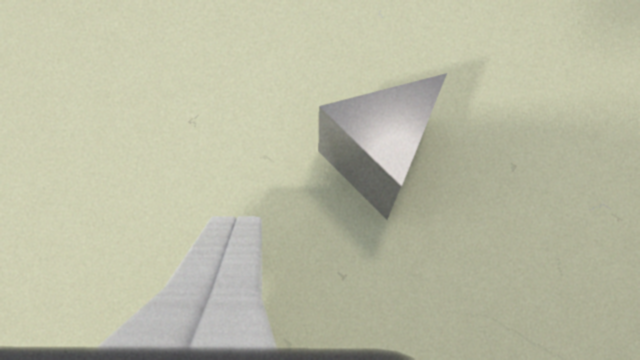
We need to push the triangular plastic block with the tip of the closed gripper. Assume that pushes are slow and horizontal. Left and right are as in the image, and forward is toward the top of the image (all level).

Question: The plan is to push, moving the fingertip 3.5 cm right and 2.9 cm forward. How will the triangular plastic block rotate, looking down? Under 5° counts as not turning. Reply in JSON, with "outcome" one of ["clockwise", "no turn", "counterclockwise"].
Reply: {"outcome": "clockwise"}
